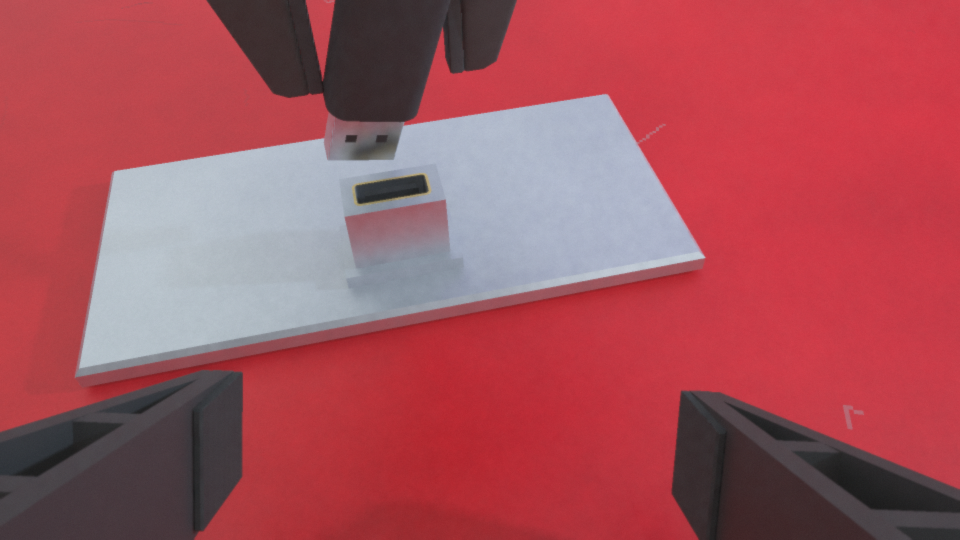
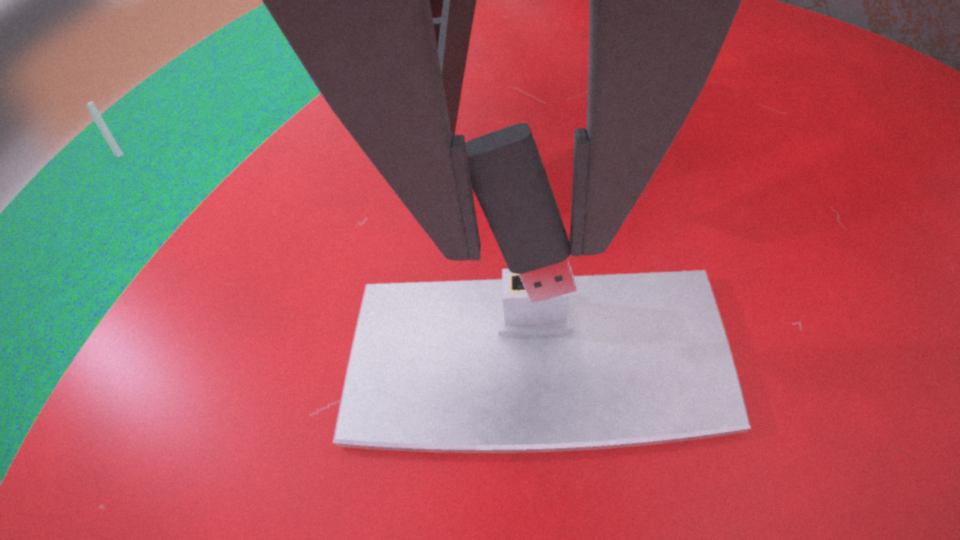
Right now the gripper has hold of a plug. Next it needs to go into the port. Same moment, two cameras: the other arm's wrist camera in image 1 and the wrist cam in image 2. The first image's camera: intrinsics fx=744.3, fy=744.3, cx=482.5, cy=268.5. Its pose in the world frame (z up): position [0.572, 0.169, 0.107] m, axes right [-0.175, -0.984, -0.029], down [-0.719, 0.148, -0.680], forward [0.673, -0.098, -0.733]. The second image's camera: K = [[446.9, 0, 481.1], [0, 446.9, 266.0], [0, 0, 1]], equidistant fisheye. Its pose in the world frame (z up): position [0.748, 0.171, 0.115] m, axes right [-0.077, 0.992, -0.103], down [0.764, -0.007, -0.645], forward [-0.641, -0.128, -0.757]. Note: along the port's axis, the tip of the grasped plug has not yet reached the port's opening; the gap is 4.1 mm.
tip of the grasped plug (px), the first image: [359, 151]
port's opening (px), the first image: [391, 189]
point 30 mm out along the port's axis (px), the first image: [367, 34]
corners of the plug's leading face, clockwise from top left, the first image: [323, 142], [389, 142], [394, 161], [327, 161]
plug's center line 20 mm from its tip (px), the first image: [378, 64]
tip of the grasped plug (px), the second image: [553, 292]
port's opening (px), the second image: [535, 282]
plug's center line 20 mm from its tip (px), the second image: [529, 229]
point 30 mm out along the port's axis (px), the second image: [533, 197]
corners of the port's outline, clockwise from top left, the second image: [511, 275], [557, 273], [559, 288], [511, 290]
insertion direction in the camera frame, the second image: [0.10, 0.65, 0.76]
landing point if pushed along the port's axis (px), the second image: [552, 301]
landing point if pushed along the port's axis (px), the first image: [362, 169]
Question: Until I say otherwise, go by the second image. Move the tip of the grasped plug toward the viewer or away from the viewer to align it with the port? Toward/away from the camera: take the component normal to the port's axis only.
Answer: away
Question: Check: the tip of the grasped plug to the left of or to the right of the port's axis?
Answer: right
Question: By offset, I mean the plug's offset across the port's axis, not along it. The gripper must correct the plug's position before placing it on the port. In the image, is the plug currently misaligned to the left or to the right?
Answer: To the right
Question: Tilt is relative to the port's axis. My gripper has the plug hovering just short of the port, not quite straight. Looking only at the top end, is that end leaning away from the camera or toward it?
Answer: Away from the camera.
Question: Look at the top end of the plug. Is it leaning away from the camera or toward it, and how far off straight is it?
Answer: Away from the camera, 9.9 degrees
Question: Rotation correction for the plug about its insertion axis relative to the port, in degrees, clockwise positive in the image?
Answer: +4.0
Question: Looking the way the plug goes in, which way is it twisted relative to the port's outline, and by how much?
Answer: Counterclockwise, 4.0°
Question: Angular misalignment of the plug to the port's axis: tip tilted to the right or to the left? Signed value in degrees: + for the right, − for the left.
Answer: 16.5
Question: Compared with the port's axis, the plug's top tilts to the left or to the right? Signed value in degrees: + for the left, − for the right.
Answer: 16.5
